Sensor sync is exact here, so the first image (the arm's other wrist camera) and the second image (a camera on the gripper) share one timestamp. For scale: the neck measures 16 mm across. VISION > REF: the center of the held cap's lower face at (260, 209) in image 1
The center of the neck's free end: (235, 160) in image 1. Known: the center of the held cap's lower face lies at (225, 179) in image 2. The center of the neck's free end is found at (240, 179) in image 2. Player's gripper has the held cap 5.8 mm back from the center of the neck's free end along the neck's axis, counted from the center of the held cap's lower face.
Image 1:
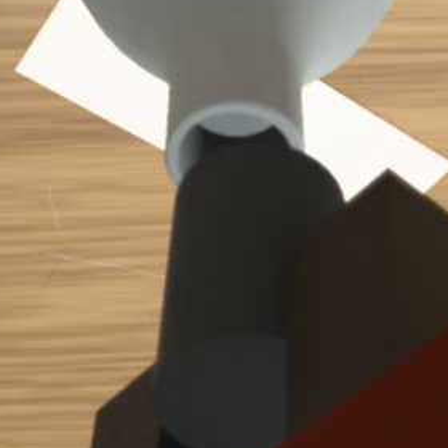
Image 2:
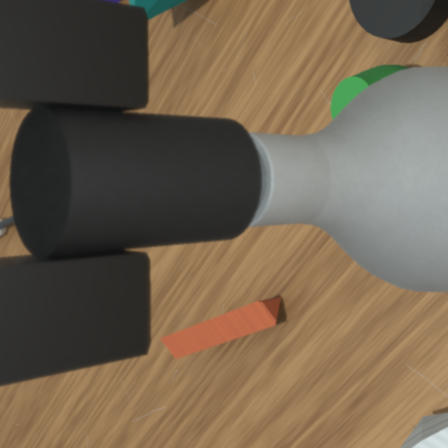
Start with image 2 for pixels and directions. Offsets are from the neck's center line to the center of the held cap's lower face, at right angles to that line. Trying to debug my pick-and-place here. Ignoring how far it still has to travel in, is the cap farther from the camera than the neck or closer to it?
Closer

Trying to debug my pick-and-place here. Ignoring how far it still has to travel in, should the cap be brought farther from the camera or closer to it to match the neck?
Farther

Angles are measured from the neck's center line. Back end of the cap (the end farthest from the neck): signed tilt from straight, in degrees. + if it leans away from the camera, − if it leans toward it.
2°

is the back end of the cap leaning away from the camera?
yes

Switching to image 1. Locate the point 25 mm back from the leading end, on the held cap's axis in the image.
(253, 380)

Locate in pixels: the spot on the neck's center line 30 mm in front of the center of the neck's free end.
(234, 362)

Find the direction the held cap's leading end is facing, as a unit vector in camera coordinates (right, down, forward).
[0.00, -0.76, 0.65]

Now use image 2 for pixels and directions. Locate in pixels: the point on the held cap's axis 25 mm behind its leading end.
(62, 181)

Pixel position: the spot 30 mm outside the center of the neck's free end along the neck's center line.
(59, 180)

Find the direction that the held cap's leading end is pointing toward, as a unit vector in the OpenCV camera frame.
[0.66, 0.00, 0.75]

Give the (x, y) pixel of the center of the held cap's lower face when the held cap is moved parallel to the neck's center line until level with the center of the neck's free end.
(254, 178)

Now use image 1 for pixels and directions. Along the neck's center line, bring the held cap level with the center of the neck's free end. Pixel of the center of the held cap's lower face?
(260, 175)
